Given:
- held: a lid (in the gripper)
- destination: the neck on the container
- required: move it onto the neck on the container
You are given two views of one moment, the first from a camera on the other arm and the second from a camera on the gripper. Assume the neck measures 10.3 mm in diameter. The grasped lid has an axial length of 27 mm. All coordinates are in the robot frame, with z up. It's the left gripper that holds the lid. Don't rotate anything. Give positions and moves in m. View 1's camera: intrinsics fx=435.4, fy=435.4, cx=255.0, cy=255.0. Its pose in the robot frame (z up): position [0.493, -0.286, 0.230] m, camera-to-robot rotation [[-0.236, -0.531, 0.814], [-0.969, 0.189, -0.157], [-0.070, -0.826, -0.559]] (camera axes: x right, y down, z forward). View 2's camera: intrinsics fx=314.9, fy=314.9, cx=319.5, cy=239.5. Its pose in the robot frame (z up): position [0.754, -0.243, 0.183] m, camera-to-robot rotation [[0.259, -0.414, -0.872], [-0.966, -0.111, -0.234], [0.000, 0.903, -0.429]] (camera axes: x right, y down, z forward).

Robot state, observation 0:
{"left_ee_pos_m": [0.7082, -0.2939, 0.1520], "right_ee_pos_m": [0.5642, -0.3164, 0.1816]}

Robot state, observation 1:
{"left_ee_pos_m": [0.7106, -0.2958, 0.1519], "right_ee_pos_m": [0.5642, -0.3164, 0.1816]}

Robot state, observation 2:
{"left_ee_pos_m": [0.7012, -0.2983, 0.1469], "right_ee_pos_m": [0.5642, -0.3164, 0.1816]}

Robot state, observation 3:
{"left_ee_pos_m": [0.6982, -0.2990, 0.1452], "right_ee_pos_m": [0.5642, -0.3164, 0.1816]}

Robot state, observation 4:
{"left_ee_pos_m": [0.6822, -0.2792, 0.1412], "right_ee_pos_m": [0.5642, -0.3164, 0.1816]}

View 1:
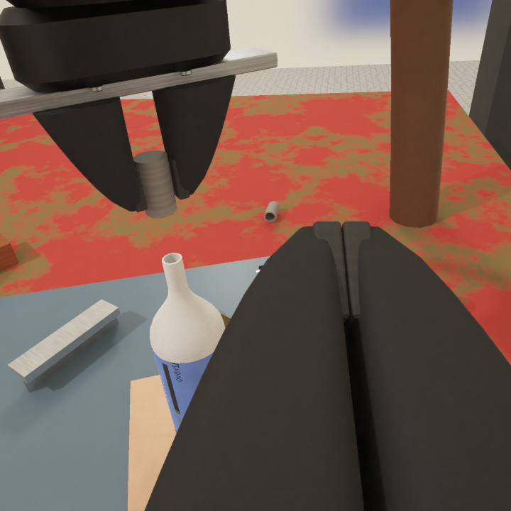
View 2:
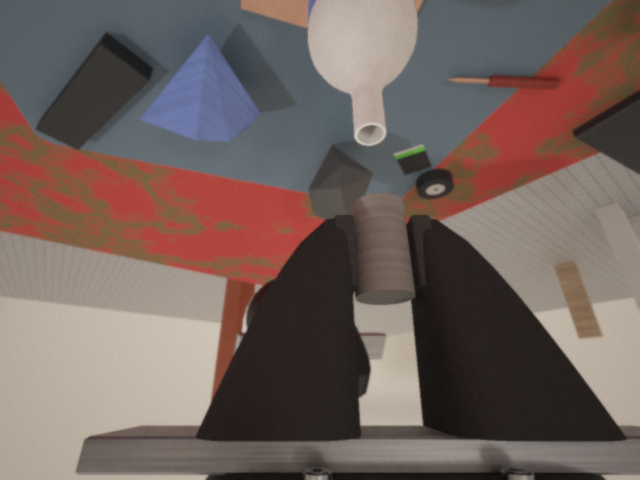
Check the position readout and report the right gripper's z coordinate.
0.1816 m
